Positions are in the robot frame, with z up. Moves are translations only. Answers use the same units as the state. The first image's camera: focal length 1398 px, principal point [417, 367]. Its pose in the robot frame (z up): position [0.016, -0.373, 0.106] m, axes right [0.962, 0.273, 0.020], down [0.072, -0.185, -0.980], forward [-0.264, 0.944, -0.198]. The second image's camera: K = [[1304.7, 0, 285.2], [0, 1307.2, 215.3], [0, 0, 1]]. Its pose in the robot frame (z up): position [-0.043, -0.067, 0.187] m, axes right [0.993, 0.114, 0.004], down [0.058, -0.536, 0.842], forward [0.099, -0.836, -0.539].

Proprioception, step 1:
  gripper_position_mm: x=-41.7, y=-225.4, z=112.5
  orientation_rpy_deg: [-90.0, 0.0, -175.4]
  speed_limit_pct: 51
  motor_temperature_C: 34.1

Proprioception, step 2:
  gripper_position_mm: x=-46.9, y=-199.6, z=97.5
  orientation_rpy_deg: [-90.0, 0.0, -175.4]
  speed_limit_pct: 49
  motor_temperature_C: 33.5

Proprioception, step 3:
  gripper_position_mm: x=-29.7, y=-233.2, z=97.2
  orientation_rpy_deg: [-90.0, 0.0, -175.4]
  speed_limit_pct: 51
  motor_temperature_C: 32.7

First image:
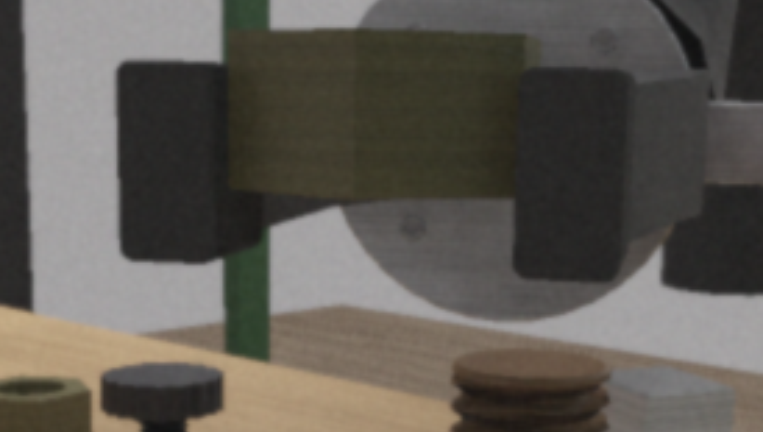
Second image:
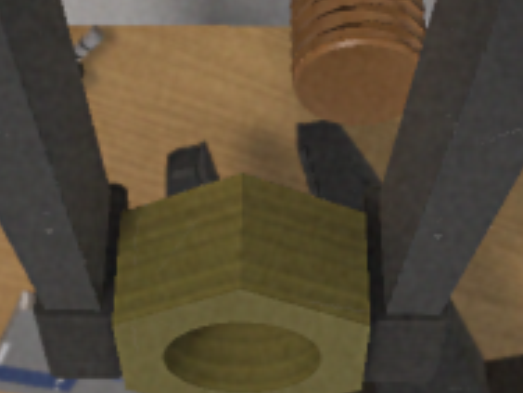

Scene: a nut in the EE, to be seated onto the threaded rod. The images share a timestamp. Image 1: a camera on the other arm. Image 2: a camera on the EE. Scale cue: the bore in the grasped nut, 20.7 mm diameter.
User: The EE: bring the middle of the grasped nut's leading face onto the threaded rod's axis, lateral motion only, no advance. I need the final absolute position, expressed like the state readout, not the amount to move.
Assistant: x=-14.5, y=-222.8, z=97.2

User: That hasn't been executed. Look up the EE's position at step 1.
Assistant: x=-41.7, y=-225.4, z=112.5

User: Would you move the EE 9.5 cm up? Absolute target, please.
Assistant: x=-29.7, y=-233.2, z=192.2
